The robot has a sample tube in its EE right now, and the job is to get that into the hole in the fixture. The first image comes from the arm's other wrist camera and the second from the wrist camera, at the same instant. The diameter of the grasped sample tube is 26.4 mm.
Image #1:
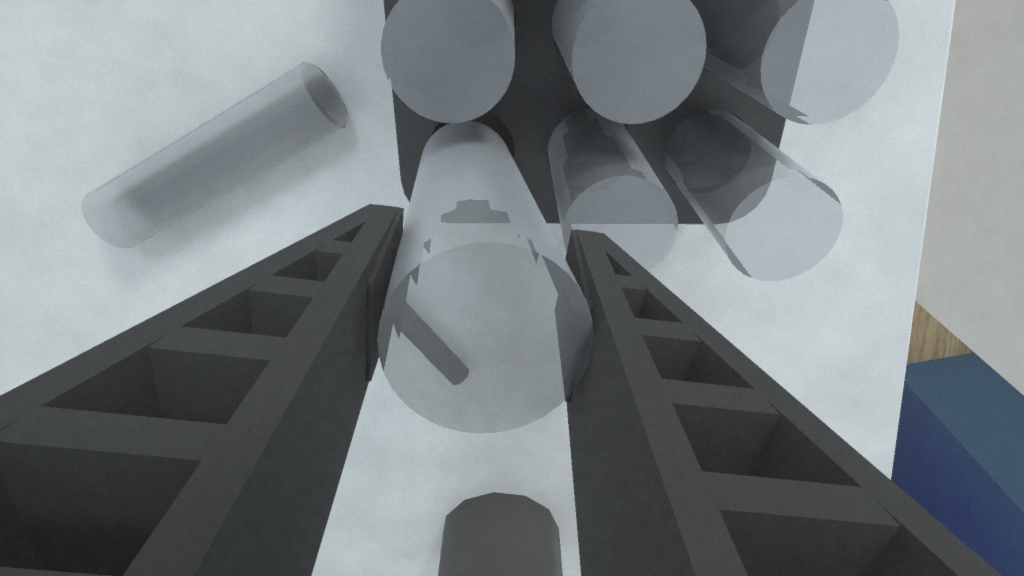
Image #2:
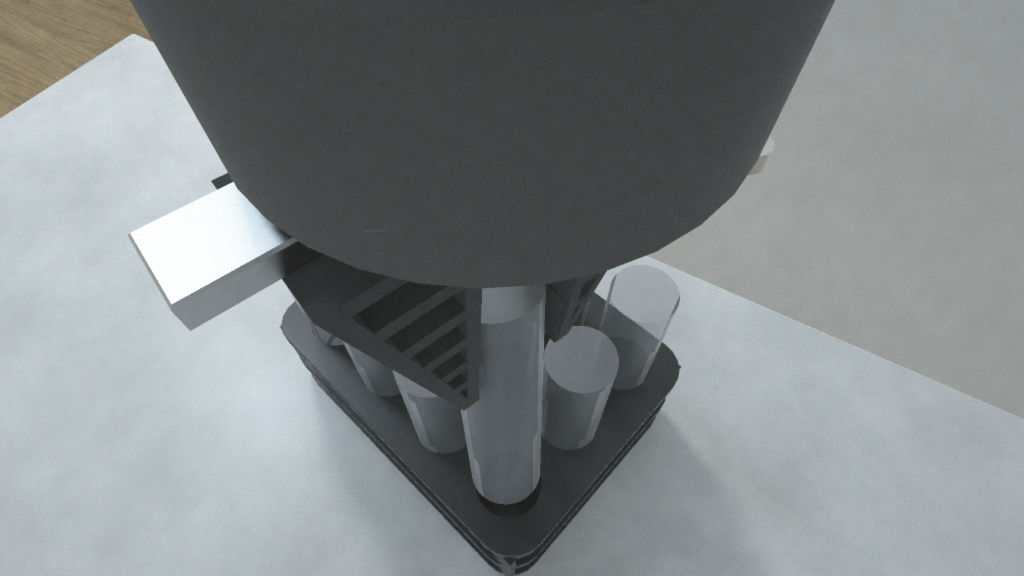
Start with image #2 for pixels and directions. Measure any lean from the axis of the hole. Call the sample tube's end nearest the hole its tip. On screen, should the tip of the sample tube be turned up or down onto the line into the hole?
up
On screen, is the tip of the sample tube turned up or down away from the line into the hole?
down
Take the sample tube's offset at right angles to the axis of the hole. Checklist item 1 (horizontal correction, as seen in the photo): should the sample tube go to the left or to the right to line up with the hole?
Right
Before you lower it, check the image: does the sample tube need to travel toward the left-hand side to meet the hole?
No
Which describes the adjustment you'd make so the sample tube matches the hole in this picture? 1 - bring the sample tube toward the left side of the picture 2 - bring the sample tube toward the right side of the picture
2
